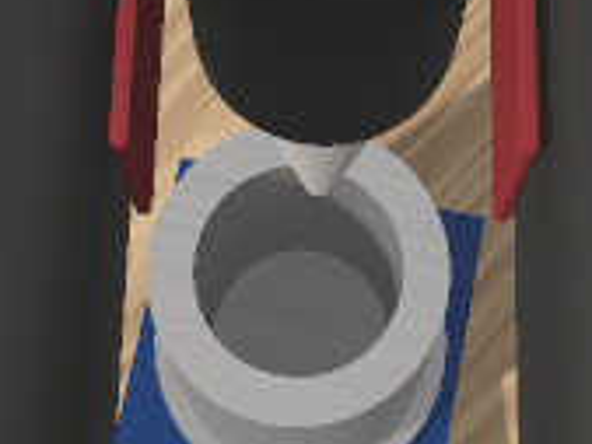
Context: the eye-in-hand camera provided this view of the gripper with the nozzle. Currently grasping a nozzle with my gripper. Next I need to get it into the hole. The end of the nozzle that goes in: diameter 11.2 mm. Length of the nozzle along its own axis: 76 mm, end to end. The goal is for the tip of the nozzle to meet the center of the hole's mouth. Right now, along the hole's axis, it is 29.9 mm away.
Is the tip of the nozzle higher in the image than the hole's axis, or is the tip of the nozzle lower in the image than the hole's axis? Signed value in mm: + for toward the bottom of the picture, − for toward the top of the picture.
0
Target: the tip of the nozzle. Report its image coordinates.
[320, 180]
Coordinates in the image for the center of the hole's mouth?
[298, 269]
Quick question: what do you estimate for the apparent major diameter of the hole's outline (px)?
213
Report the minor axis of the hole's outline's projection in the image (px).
209
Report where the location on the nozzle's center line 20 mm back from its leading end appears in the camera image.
[322, 102]
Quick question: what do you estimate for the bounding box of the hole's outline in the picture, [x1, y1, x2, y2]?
[193, 165, 403, 377]
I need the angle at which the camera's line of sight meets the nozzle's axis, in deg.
13
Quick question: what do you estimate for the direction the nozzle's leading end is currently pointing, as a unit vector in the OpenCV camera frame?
[-0.03, 0.41, 0.91]
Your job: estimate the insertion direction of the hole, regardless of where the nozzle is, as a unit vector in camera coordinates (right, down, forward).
[-0.02, 0.41, 0.91]
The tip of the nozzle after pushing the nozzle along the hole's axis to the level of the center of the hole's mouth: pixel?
[318, 264]
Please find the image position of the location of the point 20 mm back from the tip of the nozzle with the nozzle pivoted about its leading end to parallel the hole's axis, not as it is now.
[321, 102]
